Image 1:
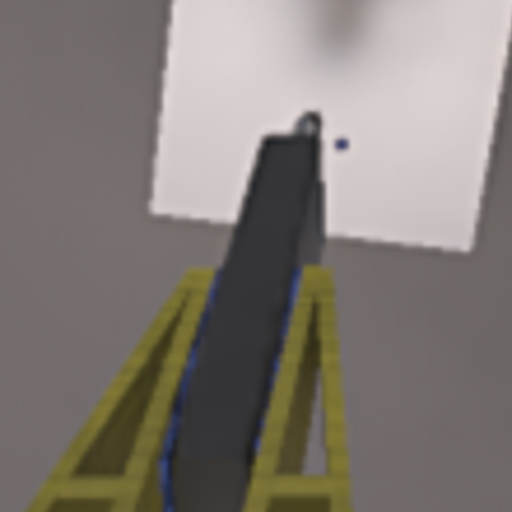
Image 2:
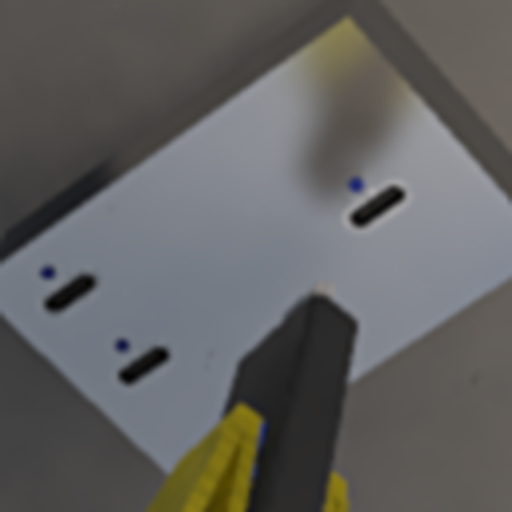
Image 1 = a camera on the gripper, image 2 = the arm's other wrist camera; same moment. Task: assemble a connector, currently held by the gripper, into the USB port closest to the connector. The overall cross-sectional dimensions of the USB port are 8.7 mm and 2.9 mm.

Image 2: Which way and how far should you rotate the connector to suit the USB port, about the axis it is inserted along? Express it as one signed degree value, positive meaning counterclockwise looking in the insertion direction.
-9°
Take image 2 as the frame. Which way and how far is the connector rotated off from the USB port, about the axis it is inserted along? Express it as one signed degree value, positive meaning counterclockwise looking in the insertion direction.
+9°
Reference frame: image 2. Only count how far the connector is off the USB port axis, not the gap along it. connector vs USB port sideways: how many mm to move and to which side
5.9 mm, right
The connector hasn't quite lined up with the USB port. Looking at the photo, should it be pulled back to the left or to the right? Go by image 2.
It should be pulled back to the right.
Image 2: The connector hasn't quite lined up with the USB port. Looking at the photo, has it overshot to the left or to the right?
It has overshot to the left.
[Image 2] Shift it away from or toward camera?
Toward
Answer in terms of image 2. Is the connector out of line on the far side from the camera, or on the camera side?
On the far side from the camera, 6.6 mm.
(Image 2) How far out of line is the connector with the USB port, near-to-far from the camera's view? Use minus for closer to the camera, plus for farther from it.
+6.6 mm
